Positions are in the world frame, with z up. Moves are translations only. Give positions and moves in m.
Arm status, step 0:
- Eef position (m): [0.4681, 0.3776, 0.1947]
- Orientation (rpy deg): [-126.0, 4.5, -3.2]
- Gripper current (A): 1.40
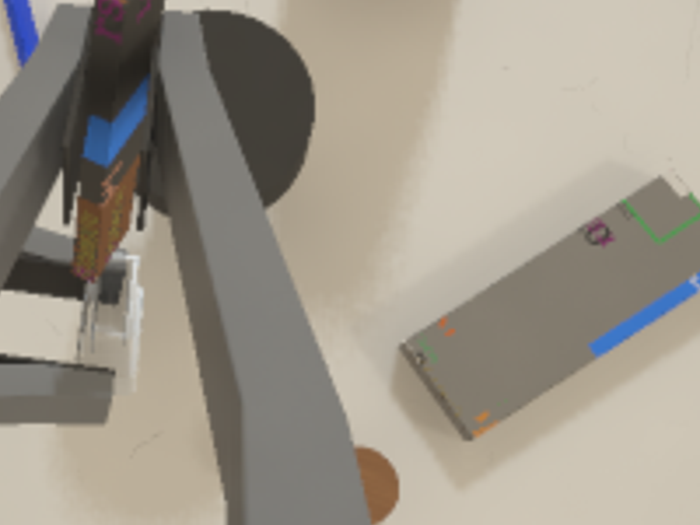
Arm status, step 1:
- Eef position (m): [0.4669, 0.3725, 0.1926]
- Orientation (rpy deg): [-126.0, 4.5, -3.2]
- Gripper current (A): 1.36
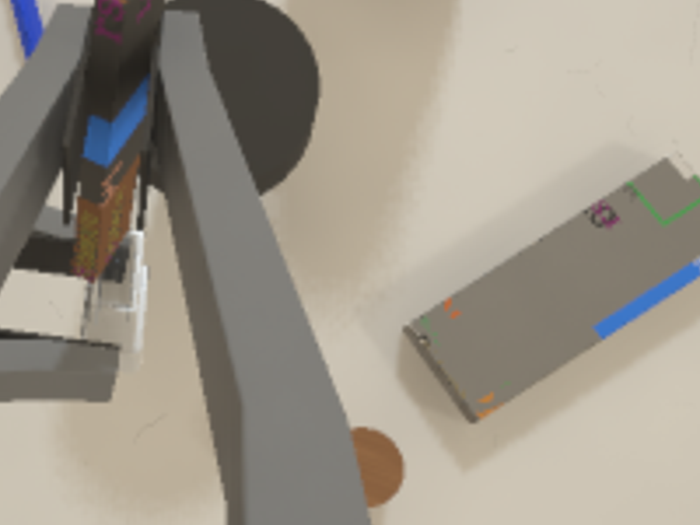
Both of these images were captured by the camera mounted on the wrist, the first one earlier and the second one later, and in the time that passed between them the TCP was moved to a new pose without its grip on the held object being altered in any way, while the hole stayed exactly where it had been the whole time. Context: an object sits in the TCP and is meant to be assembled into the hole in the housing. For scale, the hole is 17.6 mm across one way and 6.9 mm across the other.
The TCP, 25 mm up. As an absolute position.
[0.4669, 0.3725, 0.2176]

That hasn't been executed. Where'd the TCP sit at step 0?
[0.4681, 0.3776, 0.1947]
